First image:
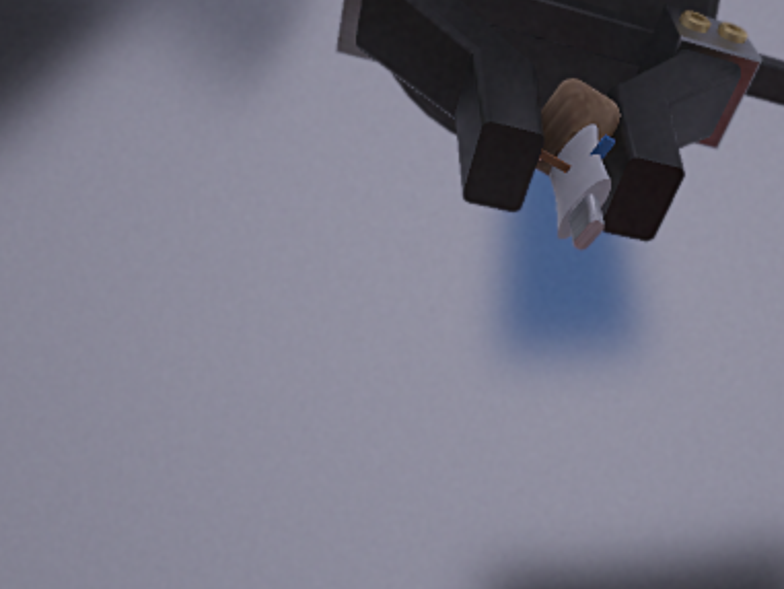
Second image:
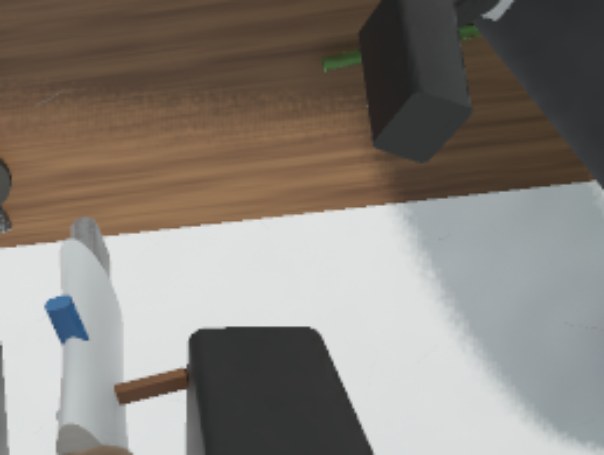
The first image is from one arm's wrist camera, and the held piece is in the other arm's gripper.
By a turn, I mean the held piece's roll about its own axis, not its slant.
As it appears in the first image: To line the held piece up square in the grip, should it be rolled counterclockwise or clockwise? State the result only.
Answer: Counterclockwise
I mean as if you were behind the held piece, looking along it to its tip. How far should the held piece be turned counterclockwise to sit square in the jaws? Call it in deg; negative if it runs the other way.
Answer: -18
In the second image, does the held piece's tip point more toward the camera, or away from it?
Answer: Away
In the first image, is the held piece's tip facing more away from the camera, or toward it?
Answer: Toward
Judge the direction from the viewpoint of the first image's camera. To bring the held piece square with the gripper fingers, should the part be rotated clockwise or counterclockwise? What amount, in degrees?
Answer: Counterclockwise, 18 degrees
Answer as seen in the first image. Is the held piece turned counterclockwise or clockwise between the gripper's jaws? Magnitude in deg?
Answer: Clockwise, 18 degrees
